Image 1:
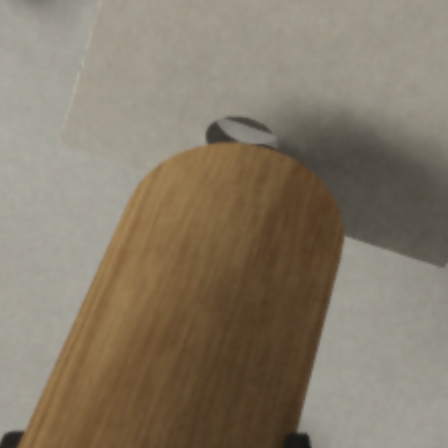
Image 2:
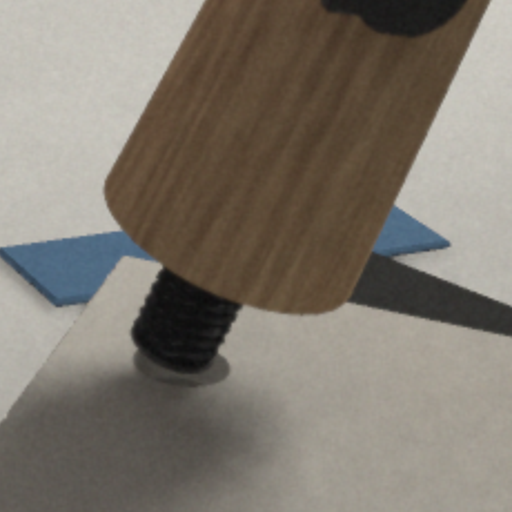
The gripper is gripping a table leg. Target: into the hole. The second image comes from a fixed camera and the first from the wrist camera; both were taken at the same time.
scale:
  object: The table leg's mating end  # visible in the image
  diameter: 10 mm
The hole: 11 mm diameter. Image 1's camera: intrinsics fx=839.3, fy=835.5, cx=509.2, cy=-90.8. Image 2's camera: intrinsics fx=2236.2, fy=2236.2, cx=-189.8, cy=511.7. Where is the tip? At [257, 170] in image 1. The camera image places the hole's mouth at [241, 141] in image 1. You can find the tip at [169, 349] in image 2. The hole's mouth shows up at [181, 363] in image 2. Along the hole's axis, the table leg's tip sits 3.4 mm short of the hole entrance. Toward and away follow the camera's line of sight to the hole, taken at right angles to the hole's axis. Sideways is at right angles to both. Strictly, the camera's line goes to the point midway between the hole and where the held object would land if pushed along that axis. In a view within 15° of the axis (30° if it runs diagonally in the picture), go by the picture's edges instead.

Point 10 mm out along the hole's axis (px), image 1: [220, 195]
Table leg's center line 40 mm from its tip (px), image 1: [181, 391]
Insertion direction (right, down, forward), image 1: [0.03, -0.53, 0.85]
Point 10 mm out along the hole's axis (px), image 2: [193, 283]
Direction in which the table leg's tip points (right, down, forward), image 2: [-0.32, 0.75, 0.58]
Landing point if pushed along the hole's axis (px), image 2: [165, 375]
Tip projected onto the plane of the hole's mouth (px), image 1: [263, 153]
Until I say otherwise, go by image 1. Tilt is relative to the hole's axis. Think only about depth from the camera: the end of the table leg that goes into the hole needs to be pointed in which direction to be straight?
Toward the camera
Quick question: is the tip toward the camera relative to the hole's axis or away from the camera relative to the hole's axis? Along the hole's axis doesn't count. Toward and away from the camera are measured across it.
Away
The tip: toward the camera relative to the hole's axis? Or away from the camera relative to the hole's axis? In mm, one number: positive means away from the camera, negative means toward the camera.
+1.0
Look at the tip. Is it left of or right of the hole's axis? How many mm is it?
Right, 3.7 mm
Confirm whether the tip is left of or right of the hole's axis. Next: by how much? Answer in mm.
Right, 3.7 mm
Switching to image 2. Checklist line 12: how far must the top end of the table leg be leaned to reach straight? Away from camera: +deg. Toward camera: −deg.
2°
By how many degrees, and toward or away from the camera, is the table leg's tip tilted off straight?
2 degrees, away from the camera.
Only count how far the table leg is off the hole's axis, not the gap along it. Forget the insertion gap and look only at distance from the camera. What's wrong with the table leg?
Too close to the camera.
